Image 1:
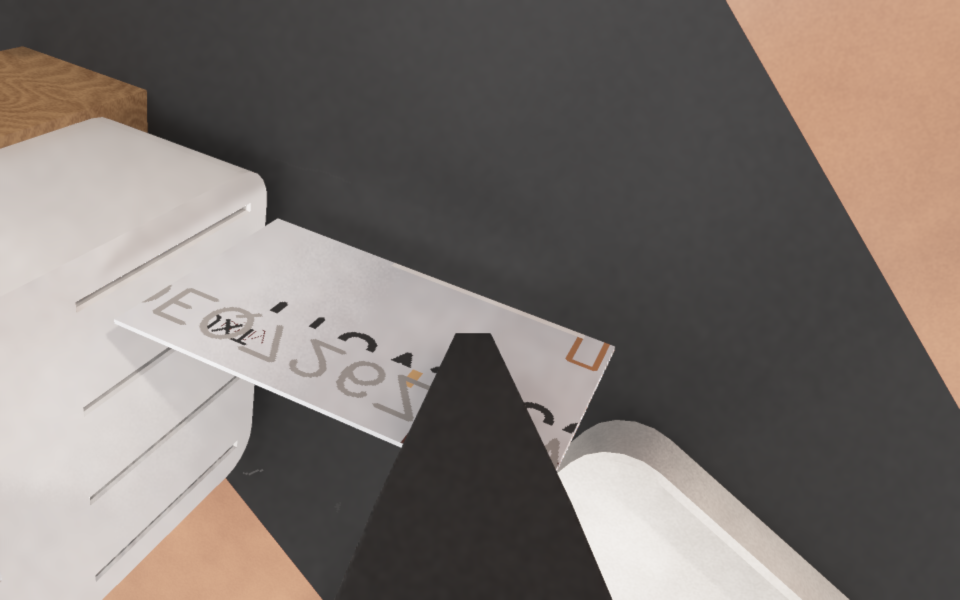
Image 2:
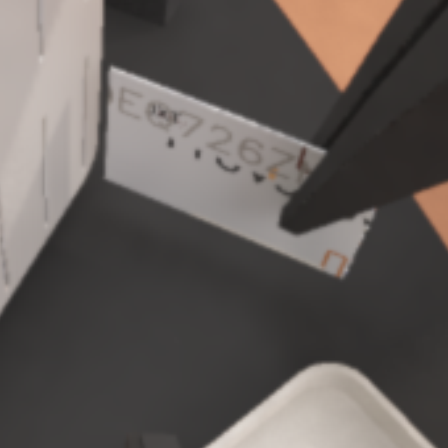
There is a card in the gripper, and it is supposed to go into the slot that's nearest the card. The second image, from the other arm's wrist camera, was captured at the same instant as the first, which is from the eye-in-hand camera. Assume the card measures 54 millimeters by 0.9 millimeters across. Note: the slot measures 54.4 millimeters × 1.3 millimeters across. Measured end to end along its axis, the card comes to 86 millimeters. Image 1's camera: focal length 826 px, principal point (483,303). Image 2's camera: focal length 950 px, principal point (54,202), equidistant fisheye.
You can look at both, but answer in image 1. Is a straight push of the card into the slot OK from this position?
Yes. It's lined up and straight, so guide it straight in.
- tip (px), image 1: (205,264)
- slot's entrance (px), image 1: (174,251)
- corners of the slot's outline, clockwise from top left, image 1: (82,300), (246,207), (246,212), (83,306)
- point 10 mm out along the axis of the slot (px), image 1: (213,266)
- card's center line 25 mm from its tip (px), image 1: (306,304)
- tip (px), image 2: (107,126)
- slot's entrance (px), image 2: (84,117)
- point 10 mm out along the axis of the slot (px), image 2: (113,129)
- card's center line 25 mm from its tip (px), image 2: (180,155)
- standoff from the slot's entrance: 8.1 mm
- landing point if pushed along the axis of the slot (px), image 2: (84,117)
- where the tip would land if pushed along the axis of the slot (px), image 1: (173,251)
